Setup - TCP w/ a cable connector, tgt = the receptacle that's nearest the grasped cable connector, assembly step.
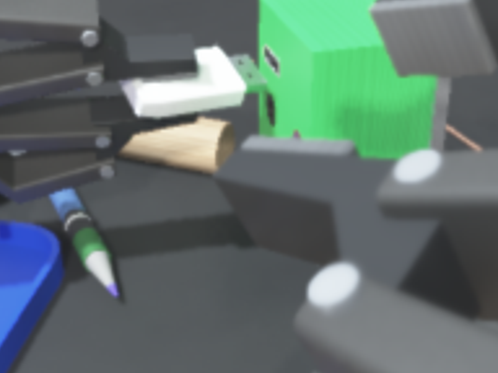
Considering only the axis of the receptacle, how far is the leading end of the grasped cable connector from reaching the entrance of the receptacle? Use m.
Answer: 0.006 m
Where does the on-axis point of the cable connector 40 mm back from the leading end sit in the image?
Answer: (147, 86)
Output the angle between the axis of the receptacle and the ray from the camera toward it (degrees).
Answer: 74 degrees
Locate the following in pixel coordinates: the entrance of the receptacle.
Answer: (271, 60)
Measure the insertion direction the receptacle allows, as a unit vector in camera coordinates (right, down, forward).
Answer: [0.92, -0.12, 0.36]
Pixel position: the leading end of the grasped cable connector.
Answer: (255, 72)
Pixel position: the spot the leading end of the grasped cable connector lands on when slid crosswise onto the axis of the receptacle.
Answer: (255, 61)
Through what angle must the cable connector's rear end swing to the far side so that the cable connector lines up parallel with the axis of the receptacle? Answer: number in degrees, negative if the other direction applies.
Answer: +15
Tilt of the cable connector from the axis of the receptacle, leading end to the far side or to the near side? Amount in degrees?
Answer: far side, 15 degrees
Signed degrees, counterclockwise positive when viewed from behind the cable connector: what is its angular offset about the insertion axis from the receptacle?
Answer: -18
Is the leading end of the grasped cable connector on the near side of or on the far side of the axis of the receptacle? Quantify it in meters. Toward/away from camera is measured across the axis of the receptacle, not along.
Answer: Unclear from this view: probably between 0.008 m to the near side and 0.006 m to the far side. I'd look again from closer, or from another side.
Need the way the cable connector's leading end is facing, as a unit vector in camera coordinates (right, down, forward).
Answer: [0.79, -0.13, 0.60]
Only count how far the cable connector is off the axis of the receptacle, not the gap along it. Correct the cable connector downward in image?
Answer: No
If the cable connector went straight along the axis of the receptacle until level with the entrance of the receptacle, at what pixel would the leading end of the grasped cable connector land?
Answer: (271, 70)
